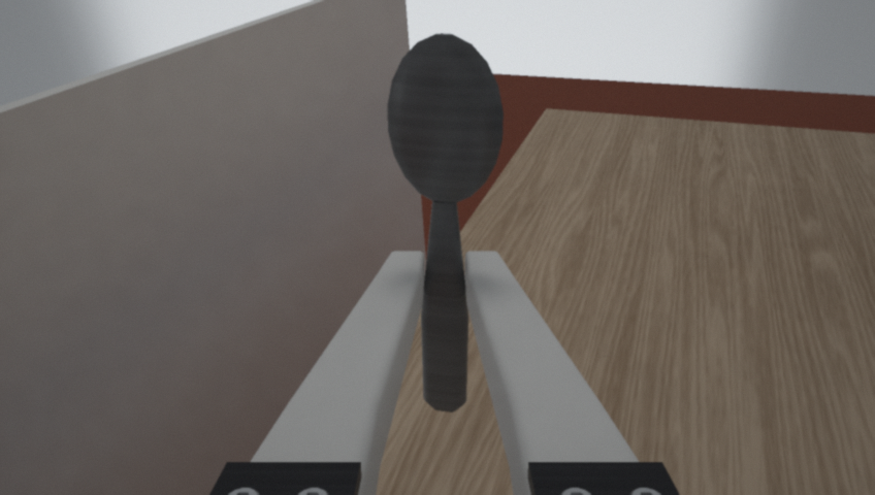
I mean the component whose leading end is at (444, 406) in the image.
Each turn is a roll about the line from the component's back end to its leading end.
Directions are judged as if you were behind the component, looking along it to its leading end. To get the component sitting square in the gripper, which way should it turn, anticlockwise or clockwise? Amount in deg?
10° anticlockwise
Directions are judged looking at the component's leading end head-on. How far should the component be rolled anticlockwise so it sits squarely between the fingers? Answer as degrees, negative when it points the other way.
-10
